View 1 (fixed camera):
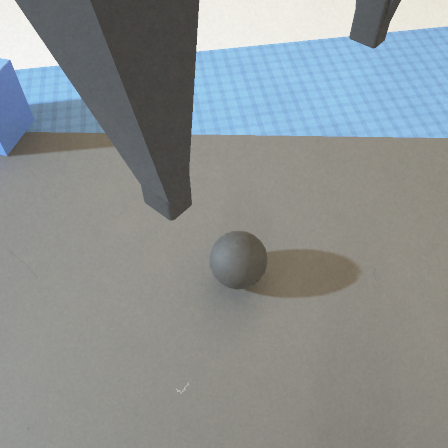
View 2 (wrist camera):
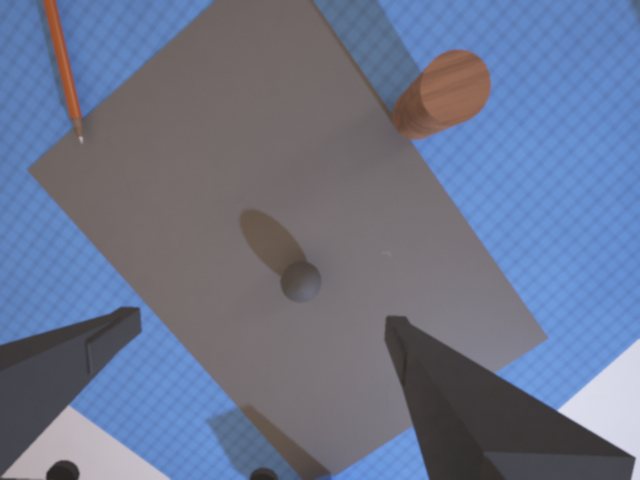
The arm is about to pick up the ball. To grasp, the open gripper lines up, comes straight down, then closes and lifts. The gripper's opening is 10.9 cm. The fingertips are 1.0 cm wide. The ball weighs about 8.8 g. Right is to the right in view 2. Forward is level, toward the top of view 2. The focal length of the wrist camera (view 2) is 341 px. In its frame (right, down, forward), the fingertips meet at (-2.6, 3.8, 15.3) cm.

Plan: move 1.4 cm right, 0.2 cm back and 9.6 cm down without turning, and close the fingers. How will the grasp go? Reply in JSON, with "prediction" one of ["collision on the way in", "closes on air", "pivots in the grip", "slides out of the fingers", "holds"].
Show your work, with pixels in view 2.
Open fingertips: (230, 269) and (380, 274)
Their height above the table: 1.6 cm
Way in: clear.
The fingers overlap it by 1.3 cm from their tips.
Width at the pads: 2.9 cm
Once gripped, the pads press on it about 15° from head-on.
Weight: about 8.8 g
Center of mass: (301, 281), 0.8 cm horizontally from the middle of where it's gripped
The pads can hold that.
Answer: {"prediction": "holds"}
